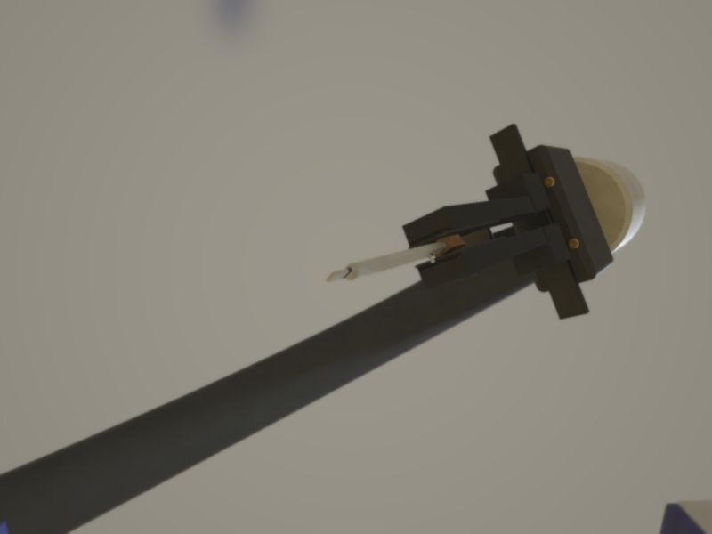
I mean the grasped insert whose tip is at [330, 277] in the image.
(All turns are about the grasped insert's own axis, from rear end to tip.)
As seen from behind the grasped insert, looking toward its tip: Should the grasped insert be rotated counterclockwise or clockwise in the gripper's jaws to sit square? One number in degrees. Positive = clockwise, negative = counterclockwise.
-19

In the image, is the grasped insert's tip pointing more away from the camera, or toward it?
toward

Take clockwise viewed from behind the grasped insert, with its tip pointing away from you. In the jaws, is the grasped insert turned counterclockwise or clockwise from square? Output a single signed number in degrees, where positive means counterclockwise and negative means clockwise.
-19
